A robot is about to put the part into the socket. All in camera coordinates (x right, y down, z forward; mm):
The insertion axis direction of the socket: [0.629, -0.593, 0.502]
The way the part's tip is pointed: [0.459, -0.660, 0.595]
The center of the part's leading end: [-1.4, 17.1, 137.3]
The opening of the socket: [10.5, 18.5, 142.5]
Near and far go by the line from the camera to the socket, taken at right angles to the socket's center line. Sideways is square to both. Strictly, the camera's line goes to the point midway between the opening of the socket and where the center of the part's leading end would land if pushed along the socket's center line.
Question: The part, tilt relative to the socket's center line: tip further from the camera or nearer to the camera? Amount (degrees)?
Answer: further, 6 deg
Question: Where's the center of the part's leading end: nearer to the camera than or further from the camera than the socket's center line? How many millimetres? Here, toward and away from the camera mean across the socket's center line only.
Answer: nearer, 1.8 mm
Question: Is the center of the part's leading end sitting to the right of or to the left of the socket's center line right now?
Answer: left
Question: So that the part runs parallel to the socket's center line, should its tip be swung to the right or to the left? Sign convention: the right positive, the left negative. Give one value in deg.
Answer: 10
